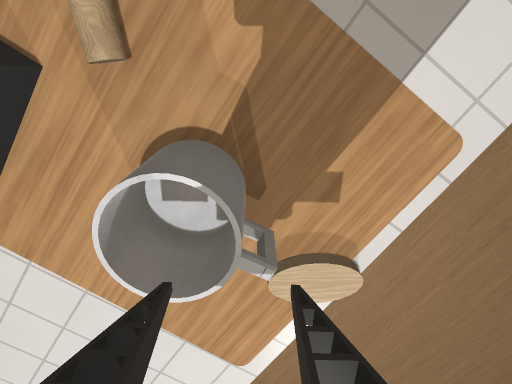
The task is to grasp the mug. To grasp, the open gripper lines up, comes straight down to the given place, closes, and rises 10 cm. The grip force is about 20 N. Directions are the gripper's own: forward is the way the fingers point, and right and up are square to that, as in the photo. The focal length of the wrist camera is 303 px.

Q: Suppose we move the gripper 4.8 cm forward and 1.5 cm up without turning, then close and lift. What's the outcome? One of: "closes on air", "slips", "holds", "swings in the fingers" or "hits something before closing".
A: holds
